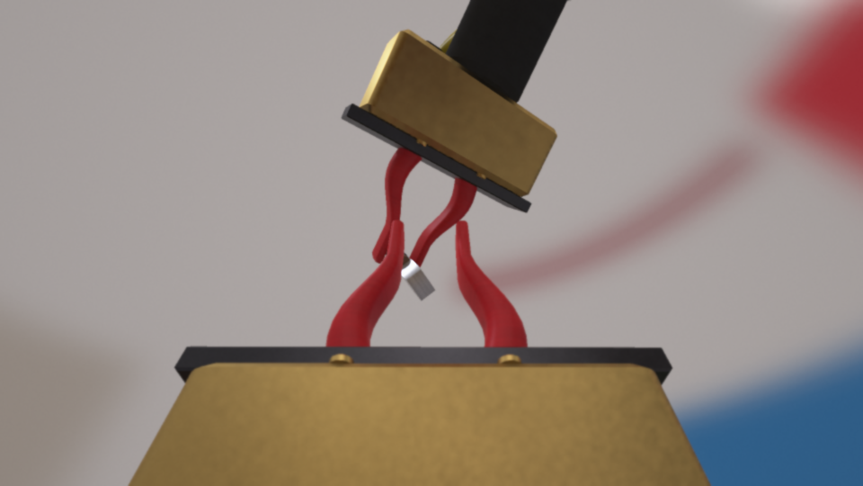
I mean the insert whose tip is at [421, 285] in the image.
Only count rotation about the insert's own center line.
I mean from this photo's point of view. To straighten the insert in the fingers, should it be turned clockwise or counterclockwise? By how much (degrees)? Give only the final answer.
30.6 degrees counterclockwise
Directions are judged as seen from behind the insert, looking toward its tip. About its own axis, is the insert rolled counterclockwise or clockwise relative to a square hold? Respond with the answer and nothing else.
counterclockwise
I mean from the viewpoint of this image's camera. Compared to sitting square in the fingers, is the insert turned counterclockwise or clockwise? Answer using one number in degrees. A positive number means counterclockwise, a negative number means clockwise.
-30.6
